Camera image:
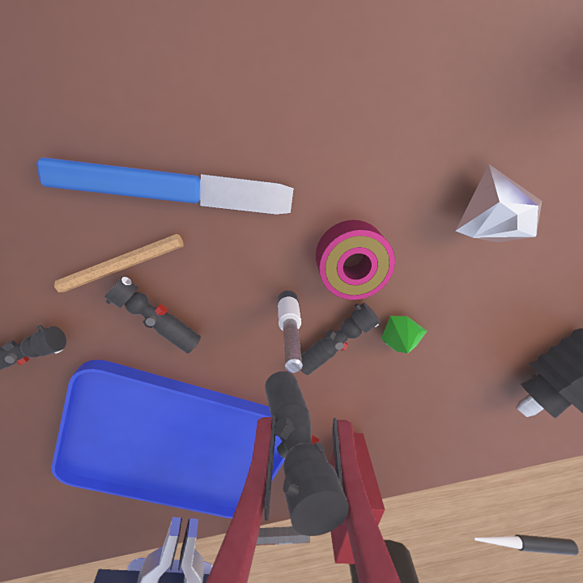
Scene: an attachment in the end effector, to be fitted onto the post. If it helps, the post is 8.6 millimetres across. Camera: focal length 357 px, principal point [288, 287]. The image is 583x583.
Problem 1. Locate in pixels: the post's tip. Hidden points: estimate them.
[293, 367]
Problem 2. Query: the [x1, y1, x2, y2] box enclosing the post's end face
[287, 362, 300, 372]
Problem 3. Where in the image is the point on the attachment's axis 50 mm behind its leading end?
[308, 476]
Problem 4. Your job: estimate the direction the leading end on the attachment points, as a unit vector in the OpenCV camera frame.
[-0.19, -0.33, 0.92]
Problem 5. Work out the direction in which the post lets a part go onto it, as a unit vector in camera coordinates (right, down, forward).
[-0.05, -0.45, 0.89]
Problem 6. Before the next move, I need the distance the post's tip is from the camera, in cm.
18.2 cm
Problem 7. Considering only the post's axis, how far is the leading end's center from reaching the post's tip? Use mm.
17.1 mm
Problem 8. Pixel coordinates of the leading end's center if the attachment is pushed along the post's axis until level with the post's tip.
[280, 360]
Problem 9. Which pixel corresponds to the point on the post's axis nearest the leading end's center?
[296, 392]
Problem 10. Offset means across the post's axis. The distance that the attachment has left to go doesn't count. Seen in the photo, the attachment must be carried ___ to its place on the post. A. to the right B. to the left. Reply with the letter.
A
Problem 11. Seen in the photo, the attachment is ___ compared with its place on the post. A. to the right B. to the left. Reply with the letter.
B
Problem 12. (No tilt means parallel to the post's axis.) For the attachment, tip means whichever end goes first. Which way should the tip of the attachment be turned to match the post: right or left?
Right
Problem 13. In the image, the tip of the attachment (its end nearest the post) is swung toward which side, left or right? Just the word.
left
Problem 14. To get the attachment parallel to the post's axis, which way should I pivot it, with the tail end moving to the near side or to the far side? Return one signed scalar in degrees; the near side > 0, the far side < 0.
-7
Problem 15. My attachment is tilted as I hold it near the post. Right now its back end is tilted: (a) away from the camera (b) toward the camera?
b
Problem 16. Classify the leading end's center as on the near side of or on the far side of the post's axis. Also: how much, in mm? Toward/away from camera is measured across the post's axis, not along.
near side, 4.8 mm
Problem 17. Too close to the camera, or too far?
Too close.
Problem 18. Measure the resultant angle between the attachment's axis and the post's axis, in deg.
11 degrees
